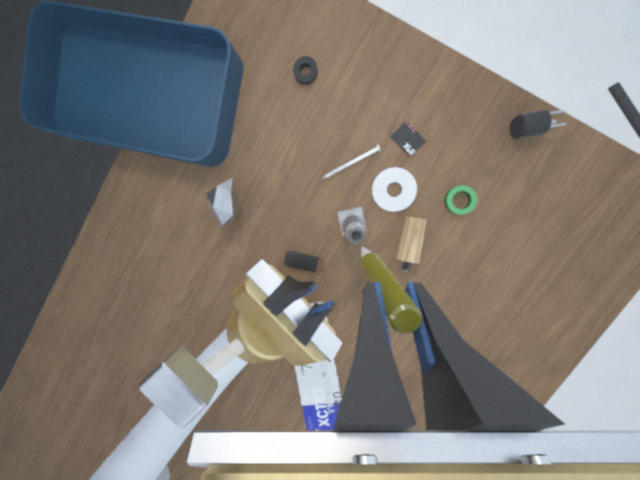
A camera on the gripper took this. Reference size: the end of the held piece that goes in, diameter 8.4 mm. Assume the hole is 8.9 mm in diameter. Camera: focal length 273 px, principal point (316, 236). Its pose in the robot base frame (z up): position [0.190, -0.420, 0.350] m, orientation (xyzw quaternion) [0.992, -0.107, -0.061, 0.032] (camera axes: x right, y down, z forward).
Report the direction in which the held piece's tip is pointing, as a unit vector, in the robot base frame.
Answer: [-0.08, 0.18, -0.98]
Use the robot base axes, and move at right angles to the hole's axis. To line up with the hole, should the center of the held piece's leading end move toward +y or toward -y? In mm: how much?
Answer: -y, 4.4 mm
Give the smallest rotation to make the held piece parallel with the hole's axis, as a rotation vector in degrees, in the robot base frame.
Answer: [-4, -4, 0]
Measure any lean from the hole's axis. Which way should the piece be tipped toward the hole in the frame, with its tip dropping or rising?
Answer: dropping
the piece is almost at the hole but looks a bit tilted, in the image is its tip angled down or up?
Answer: its tip is angled up.
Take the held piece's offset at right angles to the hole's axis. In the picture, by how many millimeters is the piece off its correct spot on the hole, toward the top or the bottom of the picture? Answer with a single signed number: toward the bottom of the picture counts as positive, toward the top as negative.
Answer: -4.6 mm
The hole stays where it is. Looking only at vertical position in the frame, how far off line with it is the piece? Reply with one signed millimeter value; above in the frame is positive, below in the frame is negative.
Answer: +4.6 mm
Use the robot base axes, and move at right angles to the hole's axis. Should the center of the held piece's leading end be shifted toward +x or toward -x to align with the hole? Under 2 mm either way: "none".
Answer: none
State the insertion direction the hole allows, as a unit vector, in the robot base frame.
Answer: [0.00, 0.11, -0.99]
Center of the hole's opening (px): (356, 235)
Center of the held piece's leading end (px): (362, 248)
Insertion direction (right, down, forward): [0.09, -0.18, 0.98]
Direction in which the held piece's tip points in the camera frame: [0.00, -0.23, 0.97]
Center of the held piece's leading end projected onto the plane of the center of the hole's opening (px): (356, 230)
